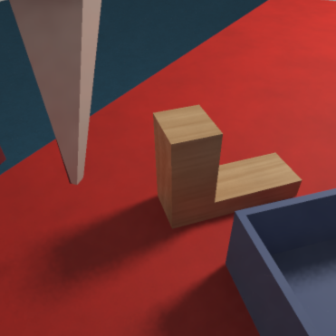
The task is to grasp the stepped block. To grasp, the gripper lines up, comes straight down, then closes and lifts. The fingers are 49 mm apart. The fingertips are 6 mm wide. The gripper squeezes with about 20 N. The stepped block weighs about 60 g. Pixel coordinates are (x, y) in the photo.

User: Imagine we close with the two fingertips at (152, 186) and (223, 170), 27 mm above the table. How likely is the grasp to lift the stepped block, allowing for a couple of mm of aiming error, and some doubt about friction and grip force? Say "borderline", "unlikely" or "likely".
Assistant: likely
